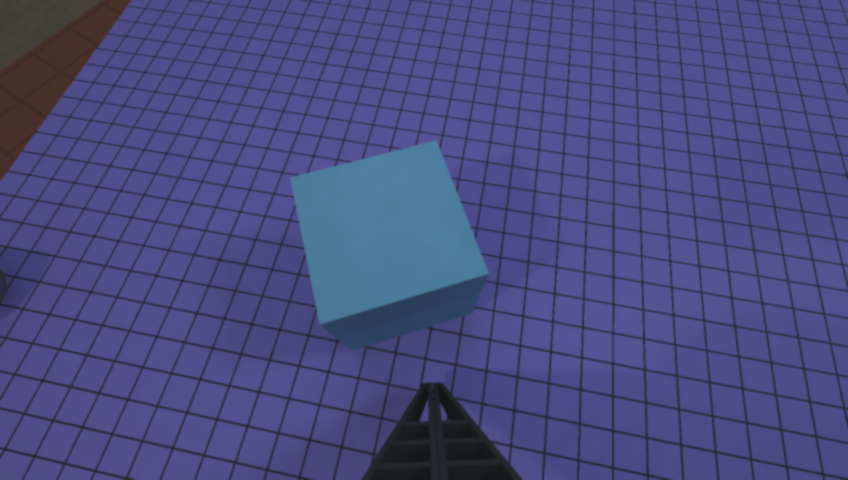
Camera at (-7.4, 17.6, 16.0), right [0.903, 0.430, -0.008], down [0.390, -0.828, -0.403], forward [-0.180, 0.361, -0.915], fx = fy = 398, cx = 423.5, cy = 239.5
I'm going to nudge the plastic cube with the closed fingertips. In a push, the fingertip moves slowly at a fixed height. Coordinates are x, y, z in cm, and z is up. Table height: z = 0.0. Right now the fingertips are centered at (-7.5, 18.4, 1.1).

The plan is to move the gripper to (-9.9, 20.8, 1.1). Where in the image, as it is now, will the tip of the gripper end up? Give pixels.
(403, 300)

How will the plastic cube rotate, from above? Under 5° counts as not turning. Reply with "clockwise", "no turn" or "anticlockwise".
no turn

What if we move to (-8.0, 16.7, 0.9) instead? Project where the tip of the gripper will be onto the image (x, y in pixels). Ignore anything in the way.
(400, 432)

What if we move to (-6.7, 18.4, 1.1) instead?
(454, 401)
